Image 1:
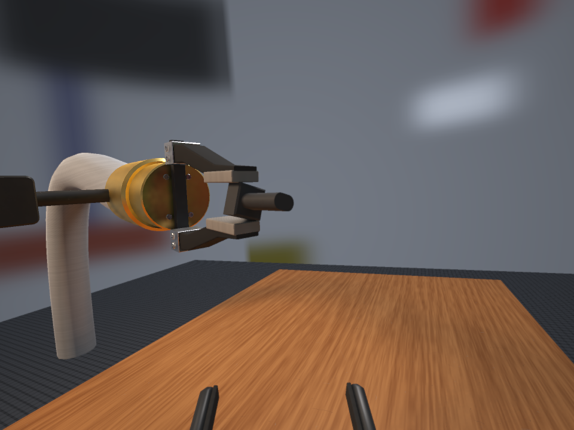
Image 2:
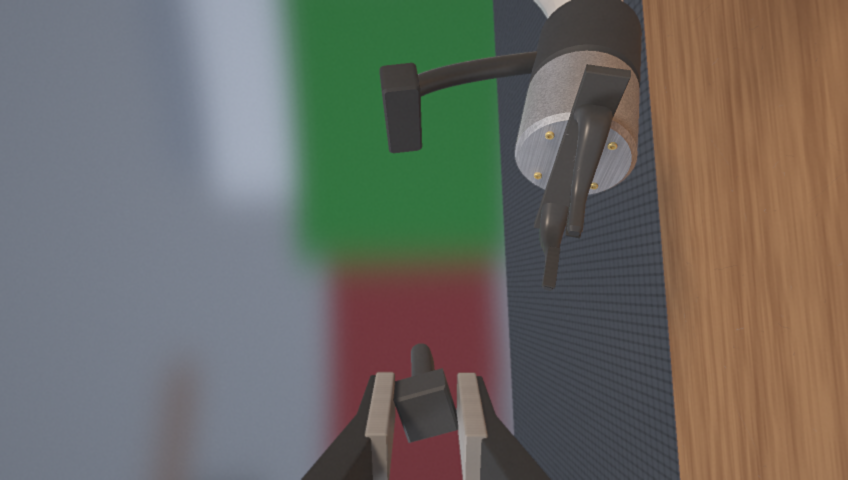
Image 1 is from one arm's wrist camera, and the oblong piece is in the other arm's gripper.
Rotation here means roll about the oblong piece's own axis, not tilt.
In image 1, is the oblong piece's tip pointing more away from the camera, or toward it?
Toward
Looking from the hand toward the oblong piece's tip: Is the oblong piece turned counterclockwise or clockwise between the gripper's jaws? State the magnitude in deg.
Counterclockwise, 16.2 deg
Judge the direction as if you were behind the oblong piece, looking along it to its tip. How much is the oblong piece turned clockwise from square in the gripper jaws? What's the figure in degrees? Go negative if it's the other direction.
-16.2
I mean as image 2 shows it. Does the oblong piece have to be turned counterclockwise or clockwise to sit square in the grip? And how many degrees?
Clockwise, 16.2 deg
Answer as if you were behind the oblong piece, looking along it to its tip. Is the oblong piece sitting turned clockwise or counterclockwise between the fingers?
Counterclockwise
